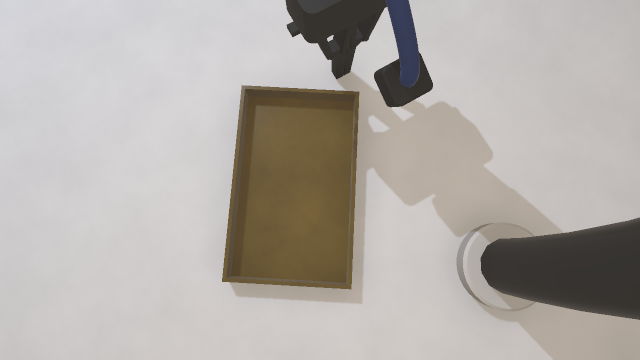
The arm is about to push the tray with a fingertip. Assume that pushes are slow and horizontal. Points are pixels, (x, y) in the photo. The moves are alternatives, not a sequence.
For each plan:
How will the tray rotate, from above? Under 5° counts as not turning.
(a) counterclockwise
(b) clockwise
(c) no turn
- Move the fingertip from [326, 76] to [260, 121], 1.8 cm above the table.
a
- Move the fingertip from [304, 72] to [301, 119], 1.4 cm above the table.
c
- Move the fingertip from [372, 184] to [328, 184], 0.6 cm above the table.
c
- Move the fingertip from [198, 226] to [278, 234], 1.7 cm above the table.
a
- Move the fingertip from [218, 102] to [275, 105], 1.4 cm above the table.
b
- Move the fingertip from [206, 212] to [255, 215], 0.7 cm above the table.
a
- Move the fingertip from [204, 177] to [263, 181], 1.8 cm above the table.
c
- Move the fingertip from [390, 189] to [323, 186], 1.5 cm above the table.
c
